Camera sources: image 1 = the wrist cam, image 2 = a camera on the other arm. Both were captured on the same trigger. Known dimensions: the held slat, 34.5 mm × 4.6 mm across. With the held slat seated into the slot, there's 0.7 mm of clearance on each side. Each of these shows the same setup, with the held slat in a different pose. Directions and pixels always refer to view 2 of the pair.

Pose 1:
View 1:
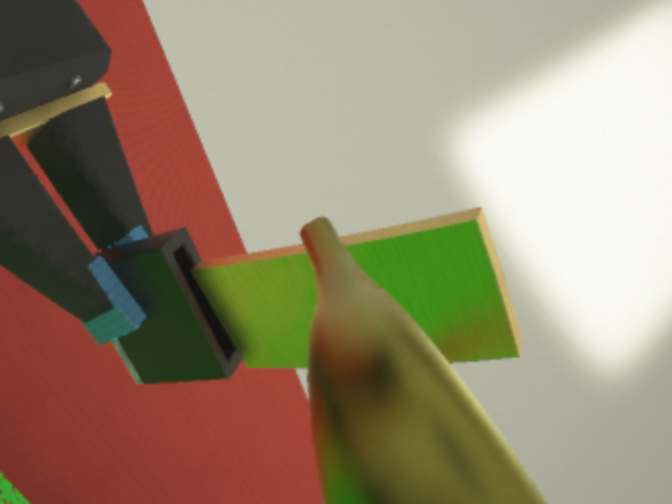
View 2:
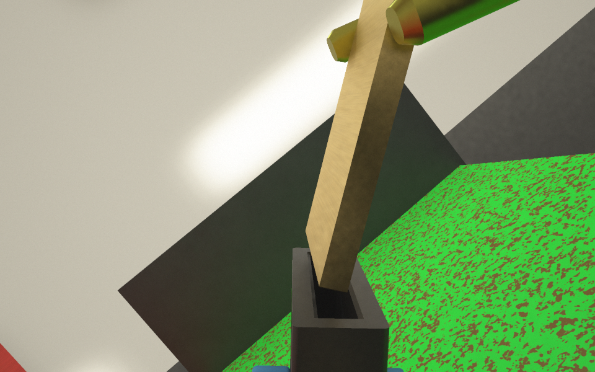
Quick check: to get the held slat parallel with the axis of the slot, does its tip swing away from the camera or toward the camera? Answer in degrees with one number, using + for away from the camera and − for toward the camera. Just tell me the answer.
-1
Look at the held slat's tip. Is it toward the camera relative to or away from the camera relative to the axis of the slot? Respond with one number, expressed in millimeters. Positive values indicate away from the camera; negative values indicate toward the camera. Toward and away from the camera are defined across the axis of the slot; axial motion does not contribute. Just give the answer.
5.1
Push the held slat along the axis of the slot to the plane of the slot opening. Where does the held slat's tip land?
(321, 269)
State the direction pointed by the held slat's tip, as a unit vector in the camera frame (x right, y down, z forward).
[-0.24, 0.96, 0.15]

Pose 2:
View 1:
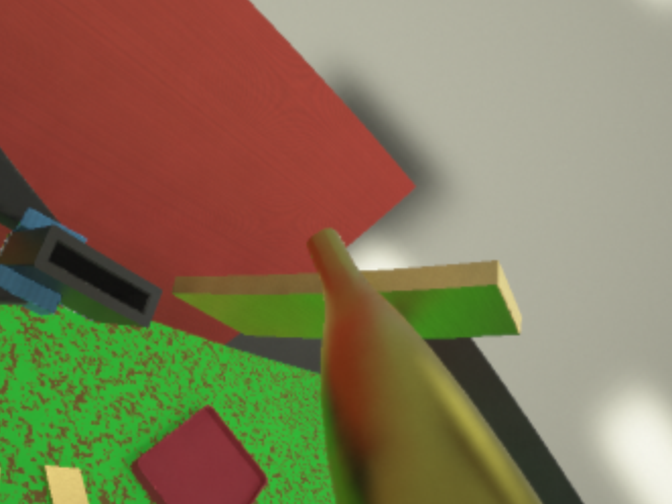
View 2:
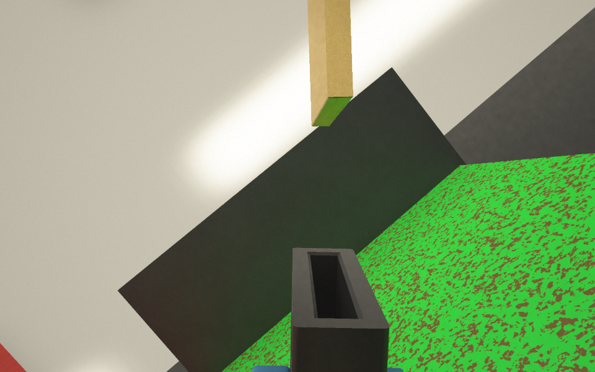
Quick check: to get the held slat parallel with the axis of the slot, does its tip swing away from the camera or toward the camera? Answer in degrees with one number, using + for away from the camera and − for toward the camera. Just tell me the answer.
8
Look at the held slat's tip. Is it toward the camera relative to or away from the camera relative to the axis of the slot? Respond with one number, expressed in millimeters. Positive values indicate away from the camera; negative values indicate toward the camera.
18.8
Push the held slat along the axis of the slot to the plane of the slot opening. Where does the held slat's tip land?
(324, 251)
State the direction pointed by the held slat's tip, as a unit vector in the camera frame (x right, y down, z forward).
[0.03, 1.00, -0.02]
